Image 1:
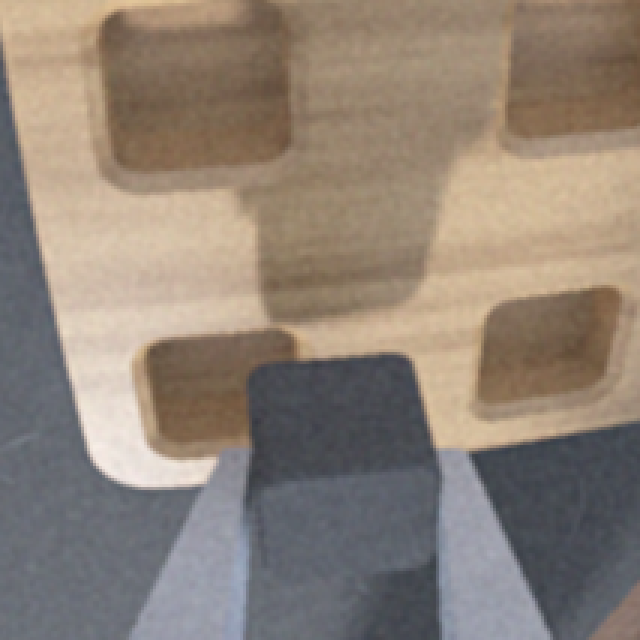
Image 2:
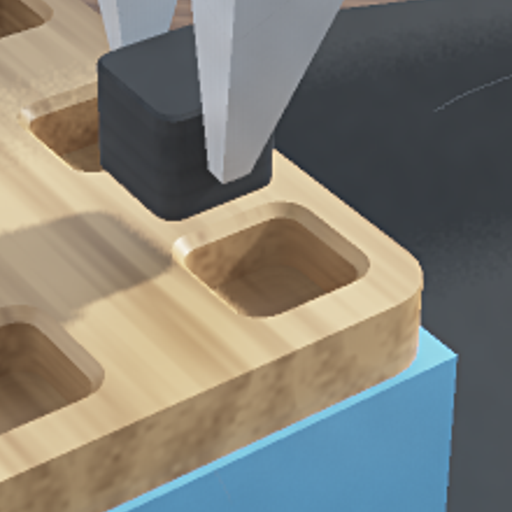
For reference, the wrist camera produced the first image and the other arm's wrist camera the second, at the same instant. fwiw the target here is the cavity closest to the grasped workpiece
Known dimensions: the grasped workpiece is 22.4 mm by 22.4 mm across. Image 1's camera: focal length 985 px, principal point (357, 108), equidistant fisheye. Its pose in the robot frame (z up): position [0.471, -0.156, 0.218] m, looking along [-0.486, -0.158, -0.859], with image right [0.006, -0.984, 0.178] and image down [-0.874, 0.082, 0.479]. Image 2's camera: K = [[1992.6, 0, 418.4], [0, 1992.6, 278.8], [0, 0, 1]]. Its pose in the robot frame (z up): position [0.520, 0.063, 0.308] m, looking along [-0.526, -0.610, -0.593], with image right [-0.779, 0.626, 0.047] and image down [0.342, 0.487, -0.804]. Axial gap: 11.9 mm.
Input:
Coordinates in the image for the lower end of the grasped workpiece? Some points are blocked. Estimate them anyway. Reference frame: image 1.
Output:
(331, 411)
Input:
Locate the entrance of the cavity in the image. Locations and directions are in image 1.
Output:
(227, 397)
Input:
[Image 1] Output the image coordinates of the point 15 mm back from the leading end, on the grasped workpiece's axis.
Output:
(345, 495)
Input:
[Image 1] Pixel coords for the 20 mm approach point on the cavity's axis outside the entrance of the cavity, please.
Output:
(239, 501)
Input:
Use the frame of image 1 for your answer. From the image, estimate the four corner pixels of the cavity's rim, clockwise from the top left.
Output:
(140, 348), (301, 333), (305, 440), (160, 454)
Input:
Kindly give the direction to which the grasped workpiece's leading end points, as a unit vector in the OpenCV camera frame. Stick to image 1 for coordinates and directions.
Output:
[-0.13, -0.48, 0.87]
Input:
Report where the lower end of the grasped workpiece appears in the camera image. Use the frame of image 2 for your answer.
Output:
(185, 172)
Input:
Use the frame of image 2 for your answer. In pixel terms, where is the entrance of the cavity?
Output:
(270, 257)
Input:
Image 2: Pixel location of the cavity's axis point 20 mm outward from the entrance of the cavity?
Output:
(271, 155)
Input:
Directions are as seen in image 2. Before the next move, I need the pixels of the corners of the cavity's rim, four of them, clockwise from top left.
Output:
(173, 247), (286, 202), (367, 267), (253, 316)
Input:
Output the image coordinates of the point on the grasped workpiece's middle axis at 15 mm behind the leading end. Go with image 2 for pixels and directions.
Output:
(186, 96)
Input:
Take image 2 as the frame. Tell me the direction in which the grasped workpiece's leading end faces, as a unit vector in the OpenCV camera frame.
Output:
[-0.08, 0.78, 0.62]
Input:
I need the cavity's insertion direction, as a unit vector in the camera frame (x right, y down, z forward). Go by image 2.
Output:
[-0.05, 0.80, 0.59]
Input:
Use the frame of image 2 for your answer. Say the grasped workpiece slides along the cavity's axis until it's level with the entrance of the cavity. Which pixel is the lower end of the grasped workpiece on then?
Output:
(187, 231)
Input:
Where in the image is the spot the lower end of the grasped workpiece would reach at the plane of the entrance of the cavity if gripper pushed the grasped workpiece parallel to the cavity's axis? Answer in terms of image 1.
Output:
(318, 353)
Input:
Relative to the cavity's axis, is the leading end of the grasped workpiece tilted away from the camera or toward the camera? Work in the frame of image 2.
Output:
Away
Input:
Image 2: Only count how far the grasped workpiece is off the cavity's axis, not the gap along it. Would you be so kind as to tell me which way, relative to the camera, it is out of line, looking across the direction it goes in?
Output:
Away from the camera
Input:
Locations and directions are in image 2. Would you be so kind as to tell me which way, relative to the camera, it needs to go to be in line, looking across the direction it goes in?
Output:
Toward the camera
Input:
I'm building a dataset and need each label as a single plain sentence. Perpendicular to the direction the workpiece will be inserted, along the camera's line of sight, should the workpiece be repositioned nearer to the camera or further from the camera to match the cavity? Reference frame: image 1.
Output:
It should be repositioned further from the camera.
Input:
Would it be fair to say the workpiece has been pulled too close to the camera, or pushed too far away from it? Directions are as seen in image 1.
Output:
pulled
